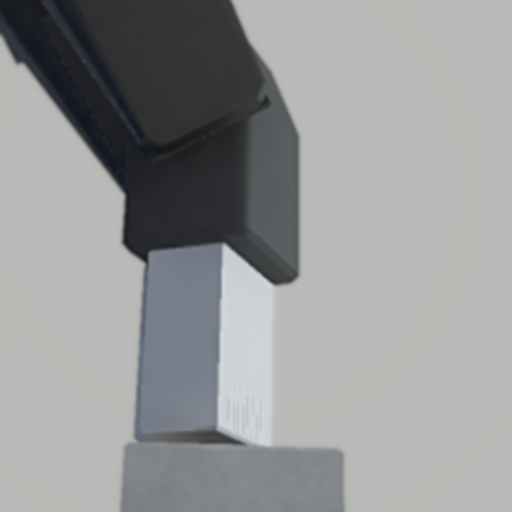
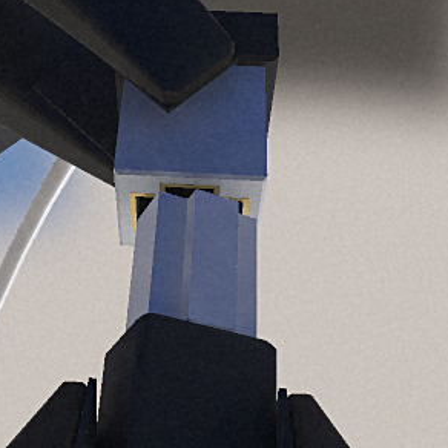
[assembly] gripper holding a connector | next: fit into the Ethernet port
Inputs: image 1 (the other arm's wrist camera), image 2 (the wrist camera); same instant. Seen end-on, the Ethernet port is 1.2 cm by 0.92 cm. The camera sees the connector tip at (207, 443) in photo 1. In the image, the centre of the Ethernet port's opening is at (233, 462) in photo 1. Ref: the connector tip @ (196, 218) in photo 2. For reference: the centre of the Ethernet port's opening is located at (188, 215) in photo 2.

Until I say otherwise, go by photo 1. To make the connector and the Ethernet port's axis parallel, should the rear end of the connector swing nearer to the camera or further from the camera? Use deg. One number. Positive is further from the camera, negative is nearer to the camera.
1
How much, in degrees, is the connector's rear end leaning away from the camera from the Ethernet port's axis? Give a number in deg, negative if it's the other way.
-1
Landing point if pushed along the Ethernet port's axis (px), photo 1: (207, 463)
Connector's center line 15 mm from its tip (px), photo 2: (189, 347)
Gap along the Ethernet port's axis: 1.6 mm
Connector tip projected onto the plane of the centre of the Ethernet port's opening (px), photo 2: (197, 205)
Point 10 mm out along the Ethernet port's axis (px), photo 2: (184, 296)
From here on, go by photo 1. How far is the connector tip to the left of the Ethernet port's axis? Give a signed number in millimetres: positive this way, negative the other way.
2.1
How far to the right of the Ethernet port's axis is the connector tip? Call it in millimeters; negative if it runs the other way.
-2.1
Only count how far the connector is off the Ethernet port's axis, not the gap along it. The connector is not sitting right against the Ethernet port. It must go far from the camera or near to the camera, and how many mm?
Near to the camera, by 0.9 mm.
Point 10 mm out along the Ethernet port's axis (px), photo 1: (236, 339)
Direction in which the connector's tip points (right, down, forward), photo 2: [0.06, -0.76, 0.65]
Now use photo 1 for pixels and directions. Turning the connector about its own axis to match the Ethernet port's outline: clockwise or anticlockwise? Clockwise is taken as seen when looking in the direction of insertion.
Anticlockwise
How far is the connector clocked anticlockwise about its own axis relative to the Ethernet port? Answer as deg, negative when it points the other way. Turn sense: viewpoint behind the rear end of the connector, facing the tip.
-22
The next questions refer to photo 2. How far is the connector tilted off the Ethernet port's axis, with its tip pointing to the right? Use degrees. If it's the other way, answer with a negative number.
1
